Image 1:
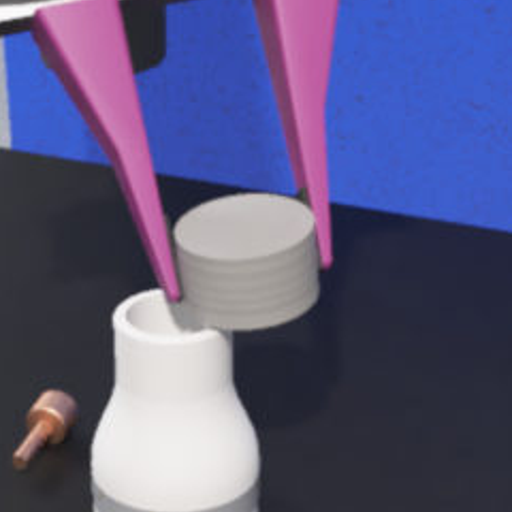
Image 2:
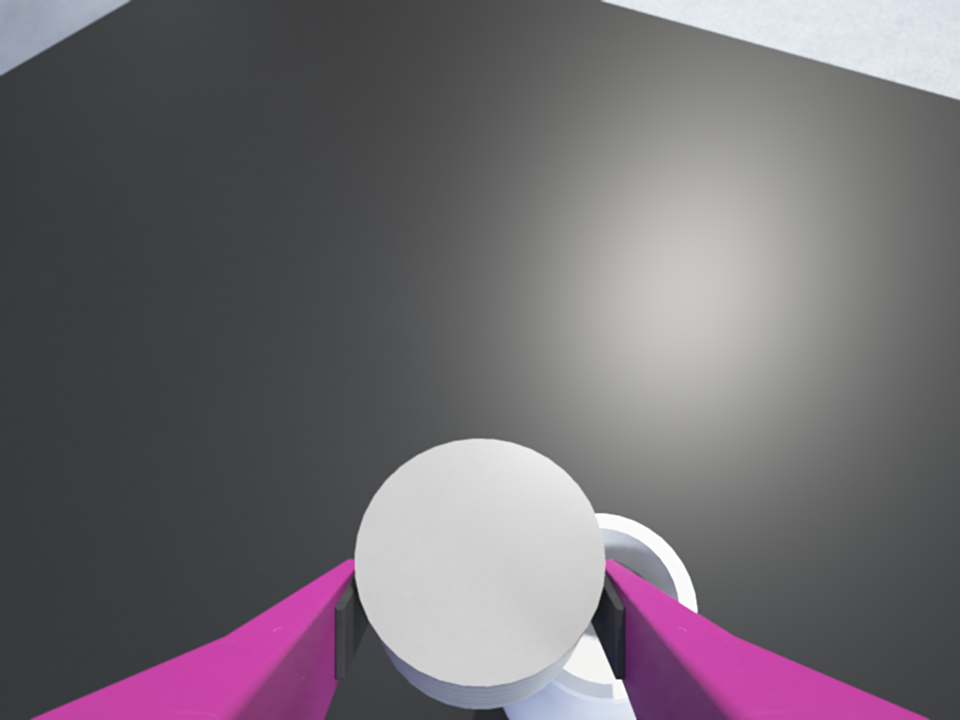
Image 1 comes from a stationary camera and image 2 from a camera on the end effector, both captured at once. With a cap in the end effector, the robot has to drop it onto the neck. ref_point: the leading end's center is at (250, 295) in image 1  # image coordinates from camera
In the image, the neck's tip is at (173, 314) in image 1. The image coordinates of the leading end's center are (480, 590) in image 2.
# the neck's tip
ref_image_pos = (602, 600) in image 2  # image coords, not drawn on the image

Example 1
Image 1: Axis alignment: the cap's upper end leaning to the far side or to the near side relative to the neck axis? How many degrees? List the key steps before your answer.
If it were straight, the cap would be seen about 64° from end-on
It's seen about 61° from end-on
Its upper end leans 64 - 61 = 3° to the near side, so its leading end points to the far side
Final answer: 3° to the near side
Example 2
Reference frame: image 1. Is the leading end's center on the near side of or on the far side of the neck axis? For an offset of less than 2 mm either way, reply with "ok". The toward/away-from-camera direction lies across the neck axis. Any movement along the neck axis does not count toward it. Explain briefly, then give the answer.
Image 1: leading end at (250, 295), neck at (173, 314)
Image 2: leading end at (480, 590), neck at (602, 600)
Let g be the gap along the axis, d the offset away from image 1's camera, and s the offset to the right in image 1
s ≈ 21.3 mm
In image 1 it looks 4.5 mm out along the axis: 0.9 g + 0.44 d - 0.01 s = 4.5
In image 2 it looks -4.0 mm out along the axis: 0.25 g - 0.97 d - 0.06 s = -4.0
Solving: g = 3.4 mm, d = 3.7 mm
Final answer: Far side
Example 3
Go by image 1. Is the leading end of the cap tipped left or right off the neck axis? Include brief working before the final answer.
Leading end at (250, 295)
20 mm back along its center line: (244, 230)
If it were straight, that would be at (251, 228)
The difference has a component of 7.0 px left
At about 3.71 px/mm, that's 7.0 / 3.71 = 1.9 mm
Its upper end leans asin(1.9 / 20) = 5° that way, so its leading end points right
Final answer: Right
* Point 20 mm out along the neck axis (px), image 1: (172, 246)
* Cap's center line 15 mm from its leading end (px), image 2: (480, 562)
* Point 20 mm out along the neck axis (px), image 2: (609, 567)
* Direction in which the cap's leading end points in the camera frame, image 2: [0.00, 0.58, 0.81]
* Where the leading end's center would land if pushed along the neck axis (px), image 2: (481, 595)
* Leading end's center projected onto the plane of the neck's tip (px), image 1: (250, 307)
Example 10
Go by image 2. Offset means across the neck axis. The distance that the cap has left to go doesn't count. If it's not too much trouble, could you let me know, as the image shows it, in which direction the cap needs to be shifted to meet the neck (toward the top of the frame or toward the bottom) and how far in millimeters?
Toward the bottom of the frame, 1.4 mm
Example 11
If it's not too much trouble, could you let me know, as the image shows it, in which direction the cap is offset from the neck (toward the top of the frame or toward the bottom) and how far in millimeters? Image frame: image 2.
Toward the top of the frame, 1.4 mm
